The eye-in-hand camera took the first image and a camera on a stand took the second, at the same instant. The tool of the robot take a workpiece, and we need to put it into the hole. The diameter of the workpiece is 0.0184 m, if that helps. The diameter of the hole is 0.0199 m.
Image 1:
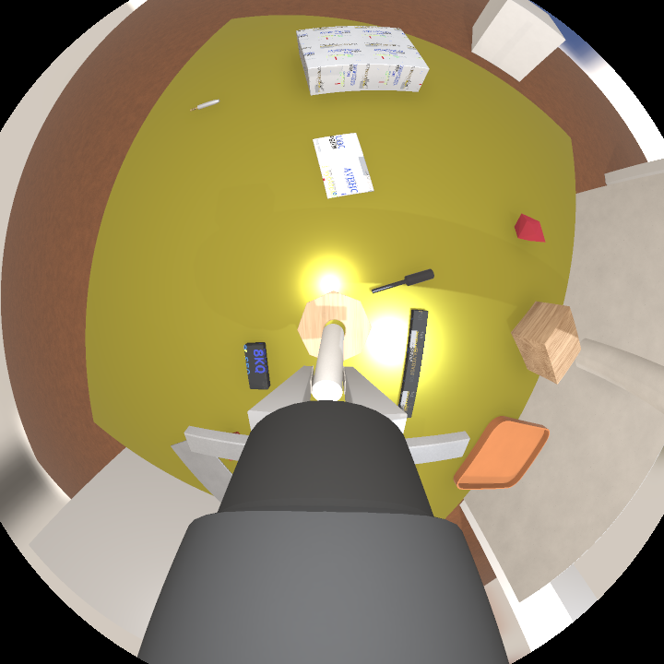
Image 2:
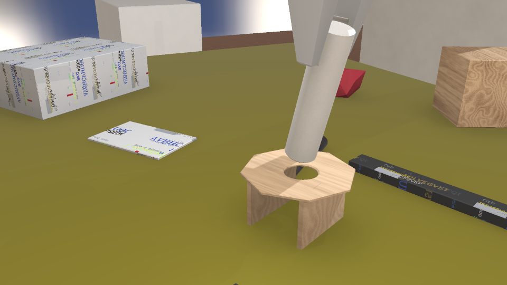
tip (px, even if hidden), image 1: (333, 332)
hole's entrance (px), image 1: (334, 330)
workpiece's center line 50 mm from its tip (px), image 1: (329, 366)
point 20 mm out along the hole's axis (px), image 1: (335, 335)
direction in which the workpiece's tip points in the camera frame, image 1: [0.06, -0.44, 0.90]
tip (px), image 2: (300, 153)
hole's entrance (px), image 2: (301, 171)
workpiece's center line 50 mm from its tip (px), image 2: (322, 76)
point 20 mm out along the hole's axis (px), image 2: (302, 139)
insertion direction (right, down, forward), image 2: [-0.01, 0.92, 0.39]
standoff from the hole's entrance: 12 mm
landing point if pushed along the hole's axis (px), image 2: (299, 172)
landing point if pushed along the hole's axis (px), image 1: (333, 330)
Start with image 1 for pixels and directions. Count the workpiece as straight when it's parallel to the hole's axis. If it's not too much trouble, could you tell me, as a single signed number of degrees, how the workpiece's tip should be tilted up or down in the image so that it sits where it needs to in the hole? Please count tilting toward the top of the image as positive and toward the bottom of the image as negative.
-16°
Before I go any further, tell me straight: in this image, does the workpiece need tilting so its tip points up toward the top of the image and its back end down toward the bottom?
No
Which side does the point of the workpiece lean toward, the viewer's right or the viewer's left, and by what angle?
The viewer's right, 3°
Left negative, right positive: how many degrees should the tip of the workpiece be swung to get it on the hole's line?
-3°
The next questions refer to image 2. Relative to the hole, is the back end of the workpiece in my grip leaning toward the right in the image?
Yes
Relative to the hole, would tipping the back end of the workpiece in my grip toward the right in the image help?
No
